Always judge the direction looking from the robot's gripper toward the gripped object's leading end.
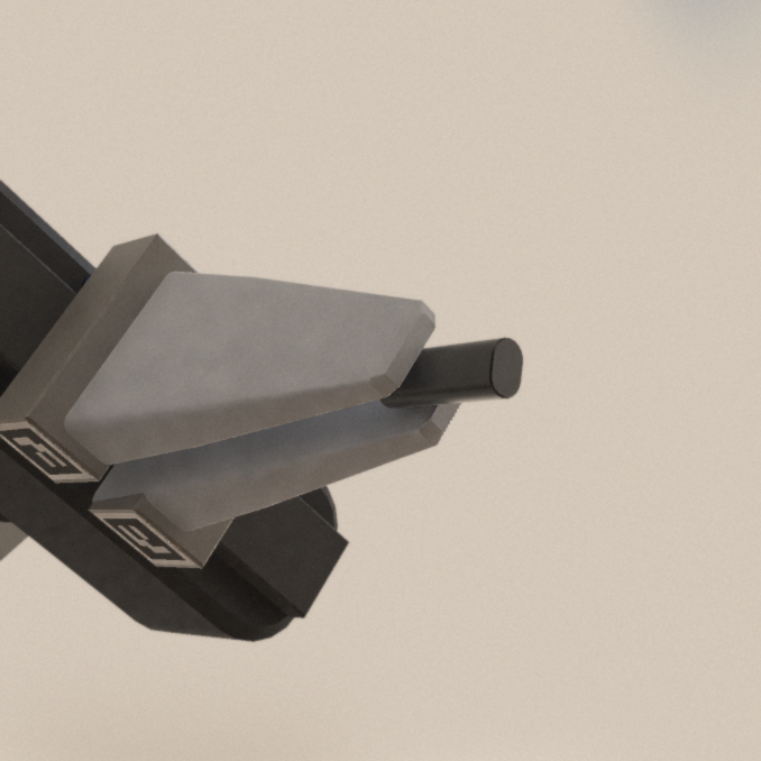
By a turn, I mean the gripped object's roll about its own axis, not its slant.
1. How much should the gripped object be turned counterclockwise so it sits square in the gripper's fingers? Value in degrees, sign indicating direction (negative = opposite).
28
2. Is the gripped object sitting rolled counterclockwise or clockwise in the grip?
clockwise
